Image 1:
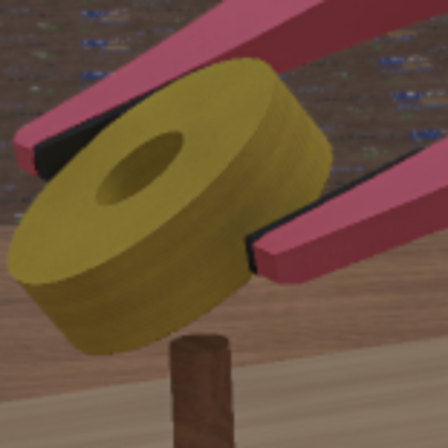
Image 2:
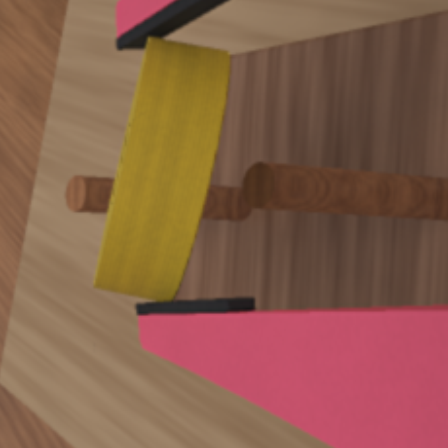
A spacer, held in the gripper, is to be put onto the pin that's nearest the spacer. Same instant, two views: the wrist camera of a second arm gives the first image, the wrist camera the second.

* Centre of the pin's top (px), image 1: (199, 343)
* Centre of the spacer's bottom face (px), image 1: (199, 241)
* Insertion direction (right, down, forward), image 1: [0.02, 0.96, 0.27]
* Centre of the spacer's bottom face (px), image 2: (197, 179)
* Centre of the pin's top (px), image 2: (258, 185)
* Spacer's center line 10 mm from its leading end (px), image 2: (134, 166)
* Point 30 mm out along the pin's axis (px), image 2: (103, 173)
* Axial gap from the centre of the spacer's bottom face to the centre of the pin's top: 13.0 mm
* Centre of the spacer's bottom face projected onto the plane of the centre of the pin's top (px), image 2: (262, 184)
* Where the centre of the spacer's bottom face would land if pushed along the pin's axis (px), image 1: (204, 341)
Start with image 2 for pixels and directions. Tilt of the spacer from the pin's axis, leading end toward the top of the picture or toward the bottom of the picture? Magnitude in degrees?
7 degrees down
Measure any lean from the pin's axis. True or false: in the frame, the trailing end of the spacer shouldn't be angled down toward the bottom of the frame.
False
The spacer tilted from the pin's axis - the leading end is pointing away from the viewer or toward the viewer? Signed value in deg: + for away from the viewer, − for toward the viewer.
-34
